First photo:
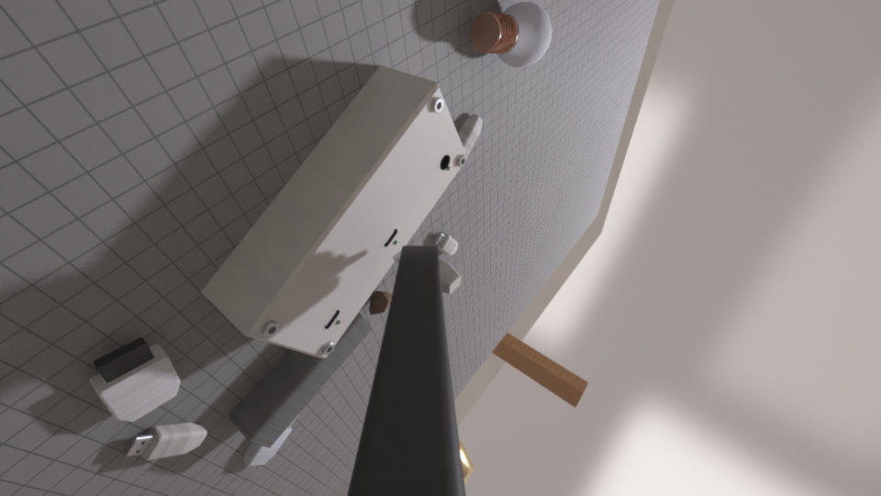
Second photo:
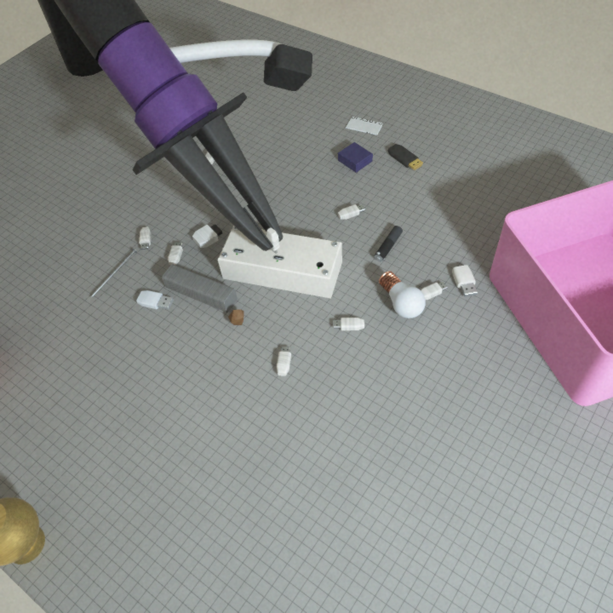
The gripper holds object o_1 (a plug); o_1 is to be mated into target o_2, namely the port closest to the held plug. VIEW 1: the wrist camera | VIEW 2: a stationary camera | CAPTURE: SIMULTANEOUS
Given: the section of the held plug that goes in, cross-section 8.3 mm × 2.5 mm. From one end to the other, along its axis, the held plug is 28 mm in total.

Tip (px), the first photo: (399, 253)
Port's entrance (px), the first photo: (390, 237)
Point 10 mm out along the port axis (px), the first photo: (408, 248)
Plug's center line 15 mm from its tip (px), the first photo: (427, 269)
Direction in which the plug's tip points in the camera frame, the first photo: [-0.78, -0.42, 0.47]
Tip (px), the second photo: (274, 251)
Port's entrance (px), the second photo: (278, 257)
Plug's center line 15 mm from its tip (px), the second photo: (272, 240)
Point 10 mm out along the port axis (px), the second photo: (277, 250)
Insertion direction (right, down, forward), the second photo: [0.06, 0.58, 0.81]
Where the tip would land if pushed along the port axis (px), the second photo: (274, 256)
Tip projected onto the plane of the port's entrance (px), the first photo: (385, 244)
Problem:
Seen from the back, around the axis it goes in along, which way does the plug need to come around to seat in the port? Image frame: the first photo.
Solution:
Counterclockwise
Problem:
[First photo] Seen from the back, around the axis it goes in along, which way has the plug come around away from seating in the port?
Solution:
Clockwise
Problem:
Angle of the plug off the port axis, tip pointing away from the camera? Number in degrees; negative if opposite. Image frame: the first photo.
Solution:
0
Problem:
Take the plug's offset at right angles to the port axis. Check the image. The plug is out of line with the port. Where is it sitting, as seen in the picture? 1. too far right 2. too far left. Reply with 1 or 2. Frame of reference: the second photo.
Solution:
2
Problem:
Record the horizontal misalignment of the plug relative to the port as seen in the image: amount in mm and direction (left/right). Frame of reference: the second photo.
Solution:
3.3 mm left
